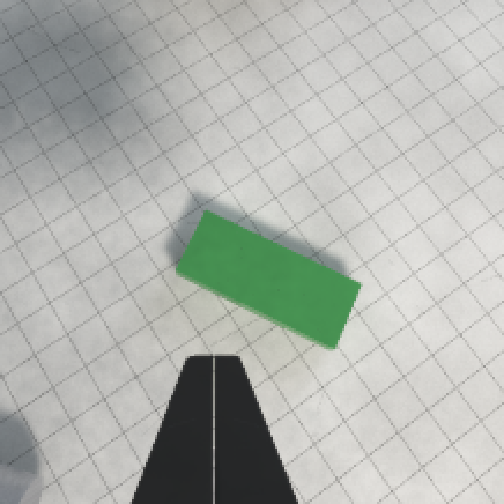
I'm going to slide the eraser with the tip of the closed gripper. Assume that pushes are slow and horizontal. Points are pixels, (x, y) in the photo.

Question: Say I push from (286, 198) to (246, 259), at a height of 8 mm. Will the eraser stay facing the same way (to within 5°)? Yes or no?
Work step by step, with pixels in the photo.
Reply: In the photo, it goes mostly down.
The center of mass is at (266, 279).
The push's line passes left of the center of mass.
Pushing down, left of the center of mass, turns it counterclockwise.
Answer: No
